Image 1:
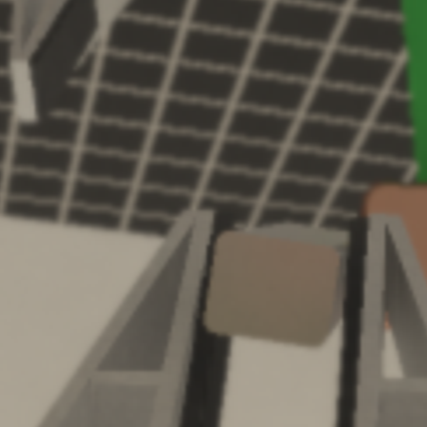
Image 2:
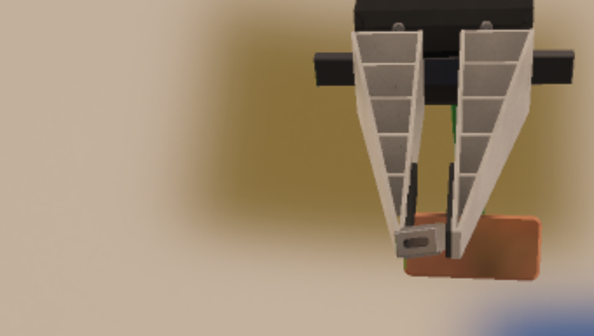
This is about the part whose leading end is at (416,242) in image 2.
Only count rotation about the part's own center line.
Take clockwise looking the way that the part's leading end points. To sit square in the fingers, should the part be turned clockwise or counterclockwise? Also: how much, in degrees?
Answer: counterclockwise, 7.5 degrees

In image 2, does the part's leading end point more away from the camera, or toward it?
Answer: toward

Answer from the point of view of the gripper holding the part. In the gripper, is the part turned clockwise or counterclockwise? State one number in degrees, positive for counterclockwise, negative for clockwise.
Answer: -7.5

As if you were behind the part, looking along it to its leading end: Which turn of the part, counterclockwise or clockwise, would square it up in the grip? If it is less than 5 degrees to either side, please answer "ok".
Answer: counterclockwise
